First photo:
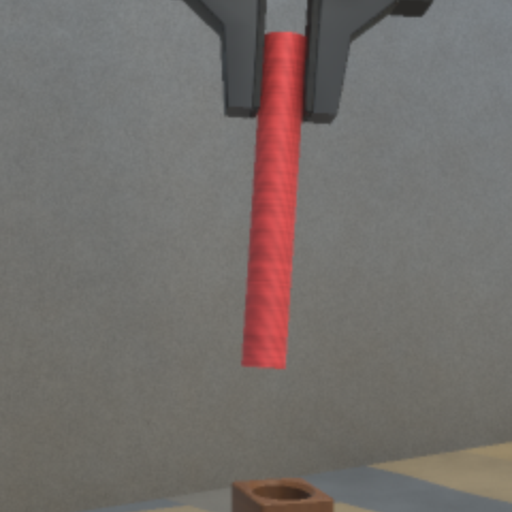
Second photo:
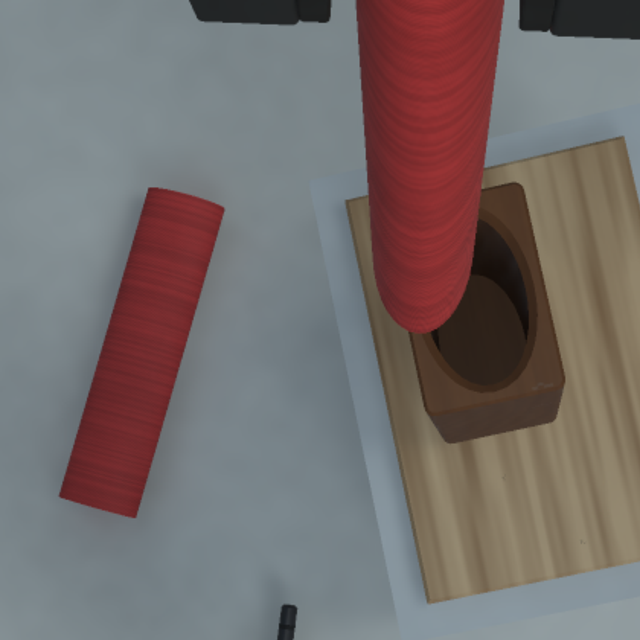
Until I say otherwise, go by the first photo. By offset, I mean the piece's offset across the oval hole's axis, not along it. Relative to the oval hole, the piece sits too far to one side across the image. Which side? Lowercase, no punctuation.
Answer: left

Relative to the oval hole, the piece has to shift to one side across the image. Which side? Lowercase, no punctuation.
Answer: right

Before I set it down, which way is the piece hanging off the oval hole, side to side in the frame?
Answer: Left

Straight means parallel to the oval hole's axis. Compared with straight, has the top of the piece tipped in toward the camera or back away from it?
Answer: It has tipped 10 degrees back away from the camera.

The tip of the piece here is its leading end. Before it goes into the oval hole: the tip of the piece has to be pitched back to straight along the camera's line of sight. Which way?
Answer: Away from the lens

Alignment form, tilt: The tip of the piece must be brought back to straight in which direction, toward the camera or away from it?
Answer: The tip must be brought back 10° away from the camera.

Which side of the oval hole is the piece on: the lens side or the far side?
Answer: the lens side

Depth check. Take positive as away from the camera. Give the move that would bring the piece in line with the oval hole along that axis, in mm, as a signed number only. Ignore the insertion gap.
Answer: +0.8

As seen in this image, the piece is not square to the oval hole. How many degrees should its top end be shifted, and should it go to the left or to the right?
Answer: 4 degrees, to the left

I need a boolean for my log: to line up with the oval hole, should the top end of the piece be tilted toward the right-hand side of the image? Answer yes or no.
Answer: no
